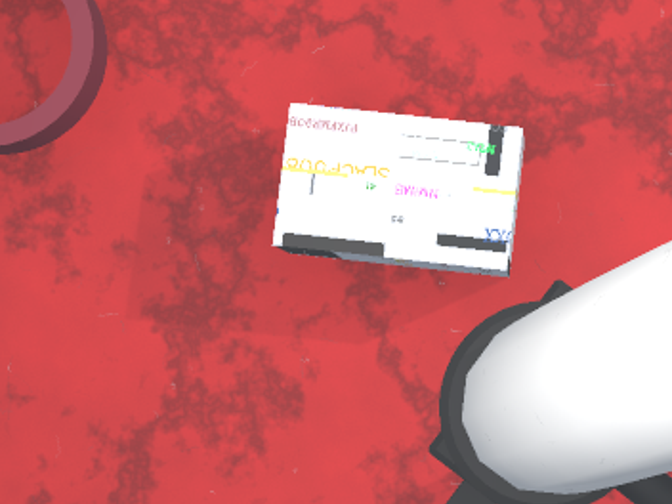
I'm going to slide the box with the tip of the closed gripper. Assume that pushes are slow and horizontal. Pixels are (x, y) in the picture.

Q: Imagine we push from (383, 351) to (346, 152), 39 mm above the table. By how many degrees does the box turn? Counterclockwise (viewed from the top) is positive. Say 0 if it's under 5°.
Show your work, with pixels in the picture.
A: In the picture, it goes mostly up.
The center of mass is at (402, 192). Projected to the push's height, it's at (399, 187).
The push's line passes left of the center of mass.
Pushing up, left of the center of mass, turns it clockwise.
Answer: -42
